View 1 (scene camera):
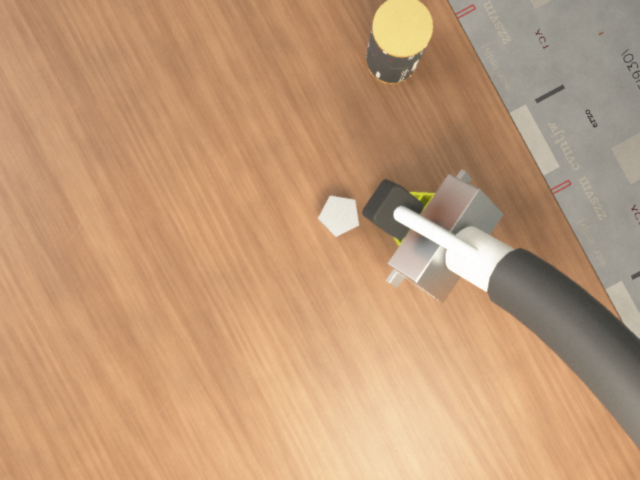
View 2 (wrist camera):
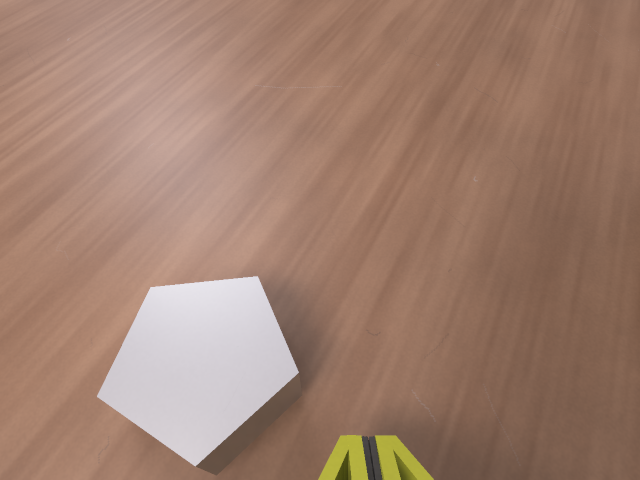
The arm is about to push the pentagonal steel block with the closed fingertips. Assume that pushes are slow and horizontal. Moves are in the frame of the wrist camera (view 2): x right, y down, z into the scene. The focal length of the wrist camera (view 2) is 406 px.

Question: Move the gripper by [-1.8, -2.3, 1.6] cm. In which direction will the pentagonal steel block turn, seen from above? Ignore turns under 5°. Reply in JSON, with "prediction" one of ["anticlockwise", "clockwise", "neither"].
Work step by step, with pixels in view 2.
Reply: The push goes from [366, 472] to [285, 343].
In view 2, it goes mostly up.
The center of mass is at [210, 366].
The push's line passes right of the center of mass.
Pushing up, right of the center of mass, turns it counterclockwise.
Answer: {"prediction": "anticlockwise"}
